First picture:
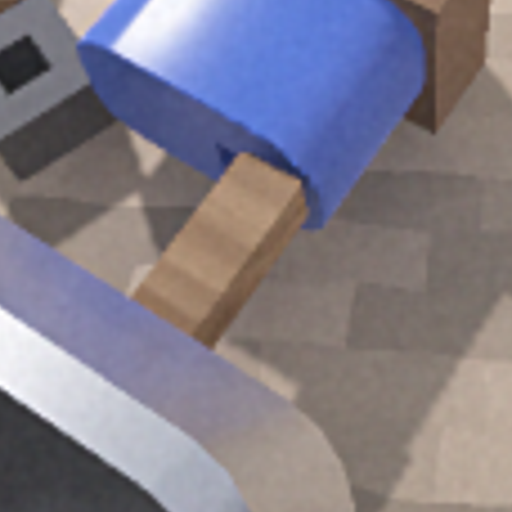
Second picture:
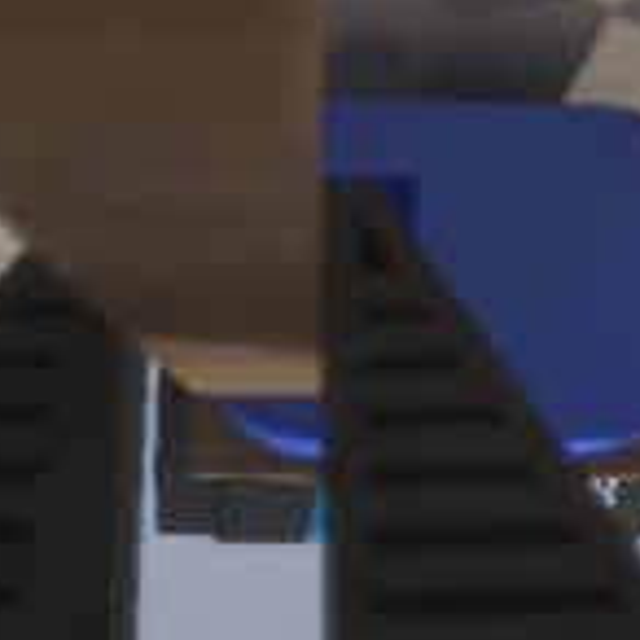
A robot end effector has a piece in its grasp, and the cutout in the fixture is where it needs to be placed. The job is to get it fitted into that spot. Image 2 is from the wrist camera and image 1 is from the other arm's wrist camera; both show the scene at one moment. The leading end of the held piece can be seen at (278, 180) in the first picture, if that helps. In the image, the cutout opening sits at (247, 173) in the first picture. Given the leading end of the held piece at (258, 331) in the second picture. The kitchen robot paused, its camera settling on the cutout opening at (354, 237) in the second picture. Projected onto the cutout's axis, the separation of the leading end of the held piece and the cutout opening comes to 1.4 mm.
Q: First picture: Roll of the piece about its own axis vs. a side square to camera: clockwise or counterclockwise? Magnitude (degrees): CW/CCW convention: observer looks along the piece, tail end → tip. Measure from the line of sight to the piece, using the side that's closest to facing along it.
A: Unclear from this view: probably between 8° counterclockwise and 38° counterclockwise. A closer look or another angle would help.

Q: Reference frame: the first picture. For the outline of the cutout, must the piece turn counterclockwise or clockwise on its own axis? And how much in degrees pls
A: clockwise, 1°

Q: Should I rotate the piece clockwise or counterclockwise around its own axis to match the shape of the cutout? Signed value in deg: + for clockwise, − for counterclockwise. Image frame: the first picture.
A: 1

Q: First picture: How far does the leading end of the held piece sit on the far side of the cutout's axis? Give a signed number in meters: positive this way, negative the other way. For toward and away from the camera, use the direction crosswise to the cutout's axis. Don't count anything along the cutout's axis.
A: -0.012

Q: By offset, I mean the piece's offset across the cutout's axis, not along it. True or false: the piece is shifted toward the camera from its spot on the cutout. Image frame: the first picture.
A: True
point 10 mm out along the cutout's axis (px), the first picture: (215, 216)
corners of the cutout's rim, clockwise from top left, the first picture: (214, 141), (272, 174), (279, 204), (224, 172)
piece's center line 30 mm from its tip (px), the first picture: (174, 321)
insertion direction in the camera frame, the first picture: [0.54, -0.74, 0.39]
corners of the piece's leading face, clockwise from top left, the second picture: (204, 277), (313, 277), (313, 385), (203, 385)
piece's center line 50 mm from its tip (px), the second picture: (219, 228)
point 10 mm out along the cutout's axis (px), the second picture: (356, 216)
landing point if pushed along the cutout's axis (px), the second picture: (259, 332)
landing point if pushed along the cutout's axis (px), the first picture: (283, 174)

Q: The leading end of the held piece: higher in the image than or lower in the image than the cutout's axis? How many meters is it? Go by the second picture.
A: lower, 0.010 m

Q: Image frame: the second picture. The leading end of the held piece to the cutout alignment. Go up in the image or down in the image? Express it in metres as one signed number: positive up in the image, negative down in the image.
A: 0.010
